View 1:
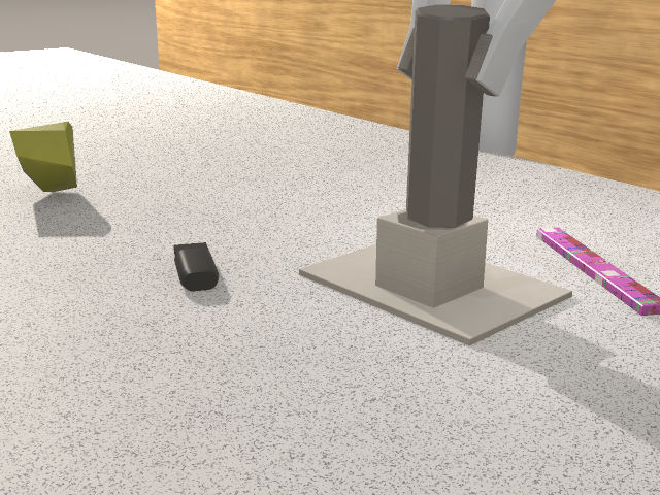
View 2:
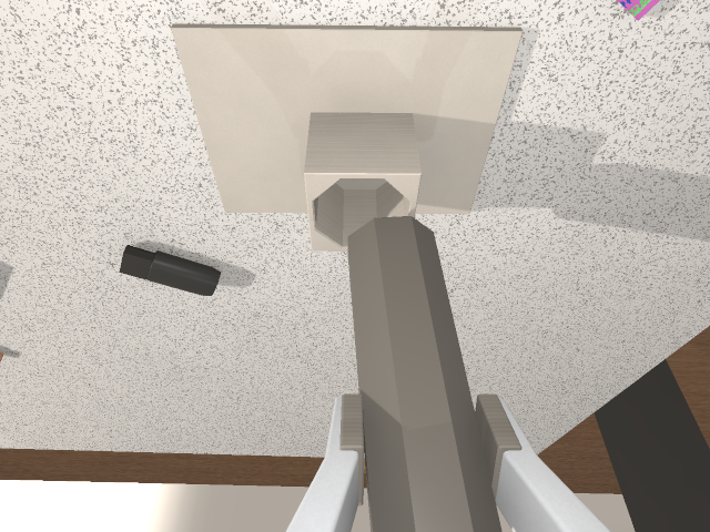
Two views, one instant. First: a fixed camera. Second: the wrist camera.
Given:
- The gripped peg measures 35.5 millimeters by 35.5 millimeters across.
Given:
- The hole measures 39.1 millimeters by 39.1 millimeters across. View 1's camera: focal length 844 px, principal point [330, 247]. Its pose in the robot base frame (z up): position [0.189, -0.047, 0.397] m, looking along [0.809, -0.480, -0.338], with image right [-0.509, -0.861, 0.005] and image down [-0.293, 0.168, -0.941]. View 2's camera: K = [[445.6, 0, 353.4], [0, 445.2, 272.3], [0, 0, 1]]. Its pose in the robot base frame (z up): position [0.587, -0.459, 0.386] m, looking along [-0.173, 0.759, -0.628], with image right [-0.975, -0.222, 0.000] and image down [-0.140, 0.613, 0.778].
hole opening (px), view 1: [432, 218]
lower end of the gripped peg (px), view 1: [438, 215]
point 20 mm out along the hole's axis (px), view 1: [434, 184]
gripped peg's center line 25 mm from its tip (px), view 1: [441, 172]
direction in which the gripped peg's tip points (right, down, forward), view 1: [0.00, 0.90, 0.43]
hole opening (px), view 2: [361, 216]
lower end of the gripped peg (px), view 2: [389, 243]
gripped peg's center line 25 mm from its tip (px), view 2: [396, 292]
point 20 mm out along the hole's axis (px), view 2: [362, 252]
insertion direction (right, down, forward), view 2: [0.00, -0.78, 0.63]
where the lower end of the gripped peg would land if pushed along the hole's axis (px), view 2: [388, 231]
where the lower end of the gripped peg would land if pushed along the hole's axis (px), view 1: [438, 226]

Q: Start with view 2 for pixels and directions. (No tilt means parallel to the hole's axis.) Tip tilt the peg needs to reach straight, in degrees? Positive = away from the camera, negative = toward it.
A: +4°

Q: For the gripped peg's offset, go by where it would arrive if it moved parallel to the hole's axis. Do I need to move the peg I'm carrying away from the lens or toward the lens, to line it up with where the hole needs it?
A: I need to move it toward the lens.

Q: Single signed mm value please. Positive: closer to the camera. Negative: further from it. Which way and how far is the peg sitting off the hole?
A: -10.0

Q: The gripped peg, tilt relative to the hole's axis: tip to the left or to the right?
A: left

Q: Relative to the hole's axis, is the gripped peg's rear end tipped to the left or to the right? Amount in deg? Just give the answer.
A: 4° right

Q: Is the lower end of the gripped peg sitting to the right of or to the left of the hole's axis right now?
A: right
